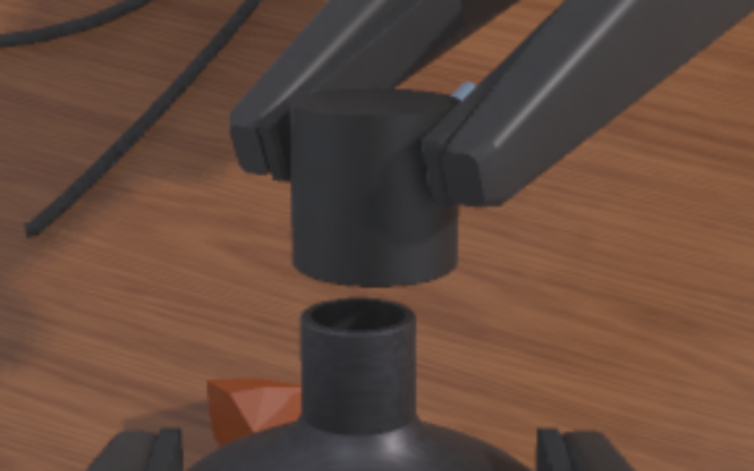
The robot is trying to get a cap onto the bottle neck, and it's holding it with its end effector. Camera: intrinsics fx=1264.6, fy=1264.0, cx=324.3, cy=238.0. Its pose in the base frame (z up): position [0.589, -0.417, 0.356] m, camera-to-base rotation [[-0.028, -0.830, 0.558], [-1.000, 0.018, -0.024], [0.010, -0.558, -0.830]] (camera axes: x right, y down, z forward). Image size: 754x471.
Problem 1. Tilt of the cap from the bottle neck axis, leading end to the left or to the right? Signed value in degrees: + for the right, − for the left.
-0.3
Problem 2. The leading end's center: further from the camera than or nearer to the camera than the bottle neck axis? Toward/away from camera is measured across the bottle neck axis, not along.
Further
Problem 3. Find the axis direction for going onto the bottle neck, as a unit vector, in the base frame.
[-0.65, 0.00, -0.76]
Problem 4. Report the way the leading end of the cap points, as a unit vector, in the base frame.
[-0.65, 0.01, -0.76]
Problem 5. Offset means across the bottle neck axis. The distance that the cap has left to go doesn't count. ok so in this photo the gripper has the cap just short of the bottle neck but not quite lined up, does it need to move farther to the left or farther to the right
farther to the left
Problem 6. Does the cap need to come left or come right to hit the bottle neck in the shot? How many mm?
Left, 1.8 mm
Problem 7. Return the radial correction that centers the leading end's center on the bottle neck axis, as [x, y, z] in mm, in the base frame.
[-1.9, 1.9, 1.7]
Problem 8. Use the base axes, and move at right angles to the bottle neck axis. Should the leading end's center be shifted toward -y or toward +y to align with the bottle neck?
+y
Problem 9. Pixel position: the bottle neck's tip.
(358, 314)
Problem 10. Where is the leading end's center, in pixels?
(374, 263)
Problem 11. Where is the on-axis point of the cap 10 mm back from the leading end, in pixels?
(375, 171)
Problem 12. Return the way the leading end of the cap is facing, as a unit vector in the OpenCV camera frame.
[0.01, 0.96, 0.26]
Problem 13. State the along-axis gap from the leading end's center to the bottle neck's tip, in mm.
4.8
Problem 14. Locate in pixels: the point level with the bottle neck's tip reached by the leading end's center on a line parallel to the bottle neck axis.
(374, 306)
